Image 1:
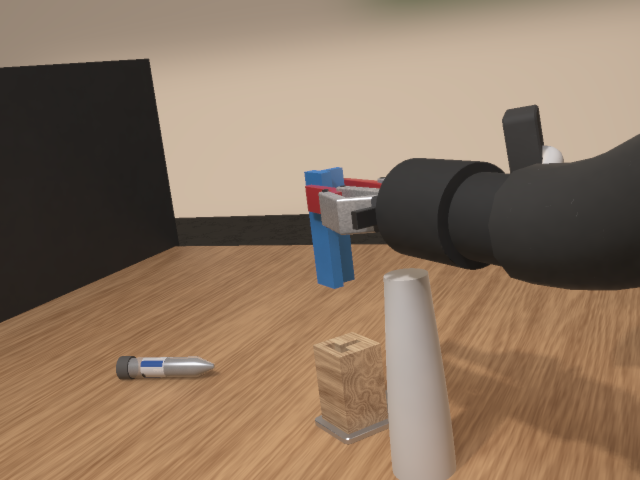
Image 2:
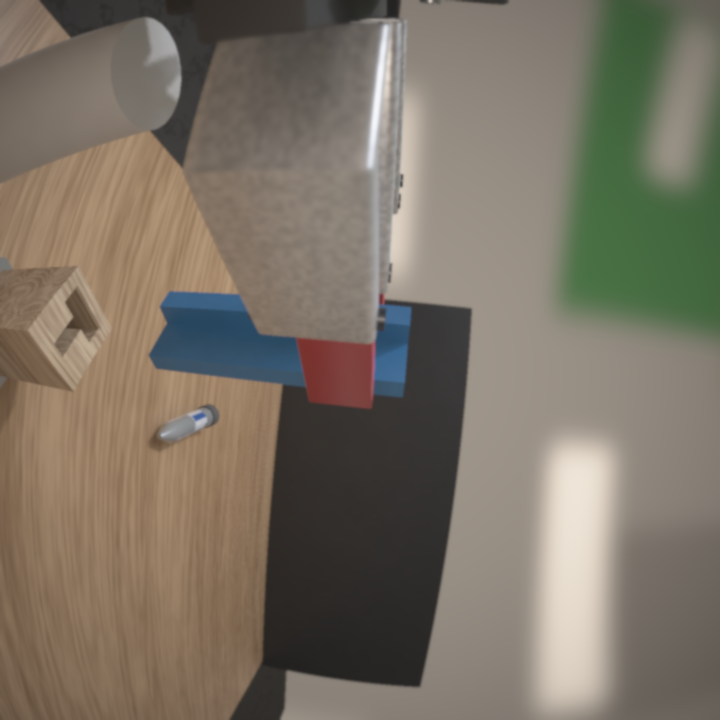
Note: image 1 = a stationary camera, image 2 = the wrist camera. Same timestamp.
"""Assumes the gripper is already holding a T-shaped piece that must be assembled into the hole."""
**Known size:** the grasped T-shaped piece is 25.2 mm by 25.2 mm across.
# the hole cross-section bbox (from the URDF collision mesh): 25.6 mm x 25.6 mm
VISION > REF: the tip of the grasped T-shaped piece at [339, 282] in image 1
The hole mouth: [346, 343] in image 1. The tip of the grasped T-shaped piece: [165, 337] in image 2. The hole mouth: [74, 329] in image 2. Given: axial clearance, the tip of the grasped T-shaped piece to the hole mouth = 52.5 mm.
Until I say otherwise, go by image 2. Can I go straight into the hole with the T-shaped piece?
Yes. It's lined up and straight, so slide it straight in.
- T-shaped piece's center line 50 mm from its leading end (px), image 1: [332, 221]
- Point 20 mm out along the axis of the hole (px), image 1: [343, 320]
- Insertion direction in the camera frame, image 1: [0.12, 0.97, 0.22]
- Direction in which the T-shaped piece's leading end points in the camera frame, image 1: [0.12, 0.97, 0.22]
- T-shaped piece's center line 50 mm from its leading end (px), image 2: [287, 348]
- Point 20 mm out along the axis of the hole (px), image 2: [105, 332]
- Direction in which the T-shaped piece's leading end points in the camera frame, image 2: [-0.99, -0.10, 0.08]
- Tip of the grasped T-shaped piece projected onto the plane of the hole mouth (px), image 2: [74, 329]
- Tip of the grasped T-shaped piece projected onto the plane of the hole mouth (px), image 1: [346, 343]

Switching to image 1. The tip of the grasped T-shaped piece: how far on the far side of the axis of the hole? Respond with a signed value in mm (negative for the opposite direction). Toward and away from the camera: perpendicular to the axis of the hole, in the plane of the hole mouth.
0.0
